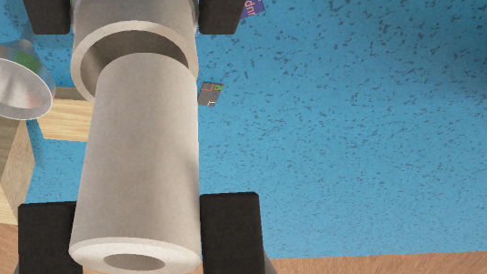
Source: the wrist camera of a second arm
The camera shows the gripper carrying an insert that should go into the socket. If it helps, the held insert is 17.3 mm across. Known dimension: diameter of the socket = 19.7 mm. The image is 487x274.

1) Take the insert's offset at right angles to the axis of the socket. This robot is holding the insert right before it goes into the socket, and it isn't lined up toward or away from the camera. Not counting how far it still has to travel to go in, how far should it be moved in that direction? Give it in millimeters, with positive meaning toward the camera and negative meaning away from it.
-0.7 mm

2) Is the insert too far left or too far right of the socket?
right

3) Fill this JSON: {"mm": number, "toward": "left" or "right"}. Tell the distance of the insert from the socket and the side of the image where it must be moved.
{"mm": 2.1, "toward": "left"}

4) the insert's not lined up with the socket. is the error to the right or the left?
to the right

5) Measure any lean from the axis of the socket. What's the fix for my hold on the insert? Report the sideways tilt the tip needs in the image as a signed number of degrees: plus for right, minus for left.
-4°
